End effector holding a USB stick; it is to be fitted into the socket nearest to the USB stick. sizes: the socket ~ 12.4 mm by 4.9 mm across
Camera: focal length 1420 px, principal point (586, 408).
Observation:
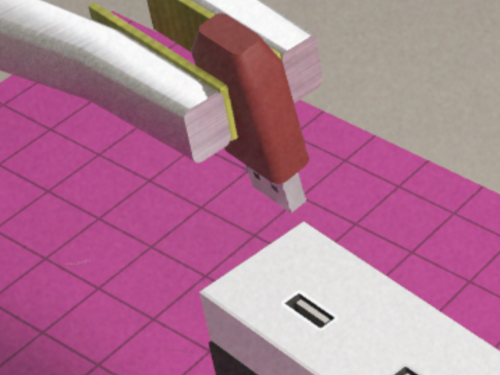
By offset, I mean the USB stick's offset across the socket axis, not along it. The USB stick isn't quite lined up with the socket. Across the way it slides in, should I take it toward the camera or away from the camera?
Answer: away

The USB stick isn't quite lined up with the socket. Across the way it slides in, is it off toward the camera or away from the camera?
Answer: toward

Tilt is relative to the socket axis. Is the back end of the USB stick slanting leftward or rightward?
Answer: It slants leftward.

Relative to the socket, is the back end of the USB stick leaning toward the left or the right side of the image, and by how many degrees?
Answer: Toward the left side, 5.7 degrees

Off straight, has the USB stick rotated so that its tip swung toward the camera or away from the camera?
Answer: Away from the camera

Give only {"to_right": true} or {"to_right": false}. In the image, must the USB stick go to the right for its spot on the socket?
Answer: {"to_right": true}
